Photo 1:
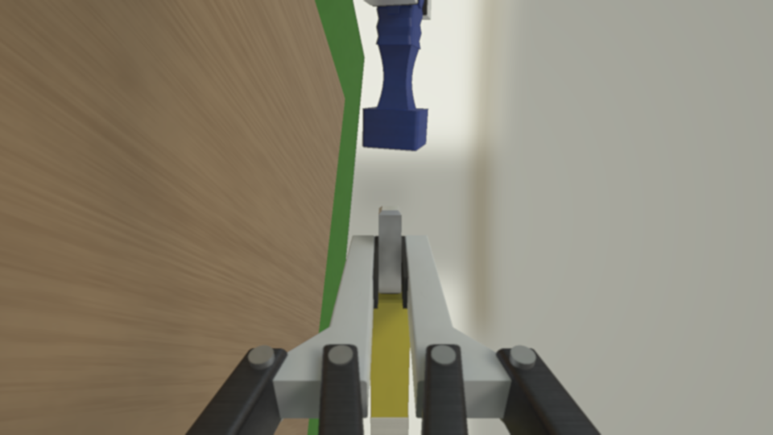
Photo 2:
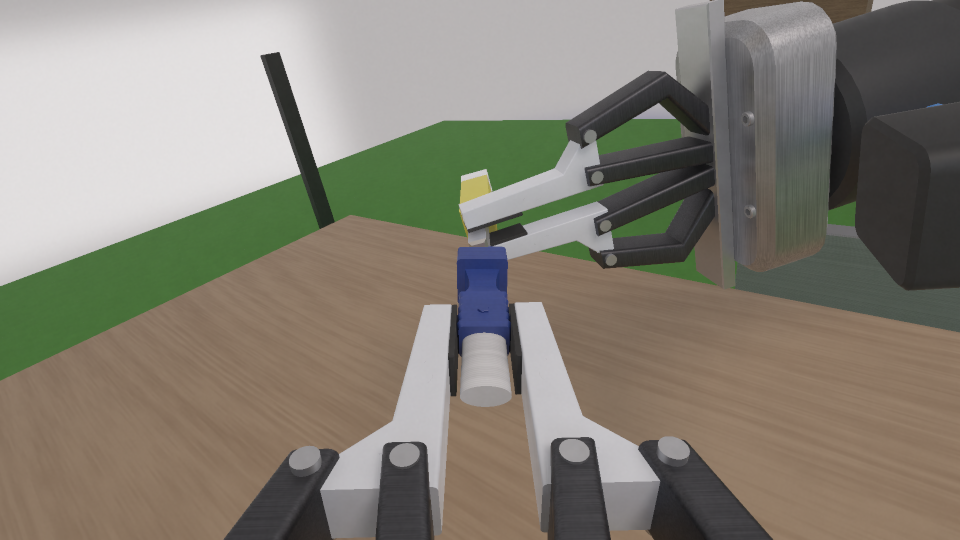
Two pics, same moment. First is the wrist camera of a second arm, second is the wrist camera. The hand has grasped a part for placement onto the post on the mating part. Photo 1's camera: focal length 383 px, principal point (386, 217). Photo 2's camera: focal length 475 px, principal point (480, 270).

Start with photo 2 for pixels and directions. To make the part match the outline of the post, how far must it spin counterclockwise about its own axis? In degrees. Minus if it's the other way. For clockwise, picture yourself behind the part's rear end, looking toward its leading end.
15.6
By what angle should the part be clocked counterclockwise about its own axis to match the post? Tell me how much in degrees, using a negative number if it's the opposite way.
15.6
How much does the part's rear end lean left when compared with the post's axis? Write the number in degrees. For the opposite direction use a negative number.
0.2
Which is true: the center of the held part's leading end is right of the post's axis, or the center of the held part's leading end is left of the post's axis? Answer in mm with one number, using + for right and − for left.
0
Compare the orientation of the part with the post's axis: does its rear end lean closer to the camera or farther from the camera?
Closer
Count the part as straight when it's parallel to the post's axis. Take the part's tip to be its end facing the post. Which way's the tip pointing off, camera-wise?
Away from the camera.
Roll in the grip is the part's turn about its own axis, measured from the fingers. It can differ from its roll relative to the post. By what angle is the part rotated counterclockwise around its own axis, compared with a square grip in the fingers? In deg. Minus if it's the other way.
-1.3
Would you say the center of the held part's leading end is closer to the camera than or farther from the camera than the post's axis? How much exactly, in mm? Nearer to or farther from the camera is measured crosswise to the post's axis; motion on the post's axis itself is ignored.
Closer, 2 mm
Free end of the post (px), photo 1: (390, 208)
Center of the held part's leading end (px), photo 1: (395, 145)
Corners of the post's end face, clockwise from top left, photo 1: (382, 205), (397, 205), (398, 210), (382, 210)
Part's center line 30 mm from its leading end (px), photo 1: (400, 25)
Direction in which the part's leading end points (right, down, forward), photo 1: [-0.03, 0.95, 0.32]
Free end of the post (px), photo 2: (479, 249)
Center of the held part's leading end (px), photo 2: (481, 268)
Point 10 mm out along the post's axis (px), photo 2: (480, 261)
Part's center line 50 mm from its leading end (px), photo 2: (484, 361)
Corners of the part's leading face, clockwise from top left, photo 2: (457, 246), (505, 246), (504, 289), (458, 289)
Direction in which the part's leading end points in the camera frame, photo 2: [-0.01, -0.42, 0.91]
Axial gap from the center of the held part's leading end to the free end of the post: 18 mm
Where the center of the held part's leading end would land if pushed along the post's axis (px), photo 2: (480, 245)
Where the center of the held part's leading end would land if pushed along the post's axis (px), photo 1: (395, 208)
